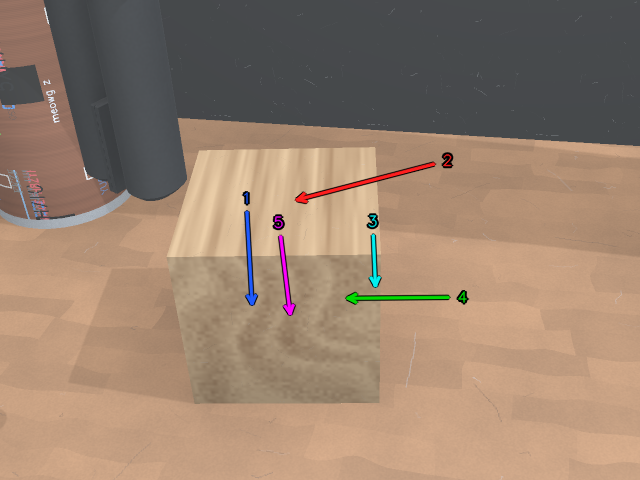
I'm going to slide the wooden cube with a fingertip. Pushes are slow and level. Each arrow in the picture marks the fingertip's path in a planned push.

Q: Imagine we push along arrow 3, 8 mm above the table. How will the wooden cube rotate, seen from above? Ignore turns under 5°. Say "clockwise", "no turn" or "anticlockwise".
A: clockwise
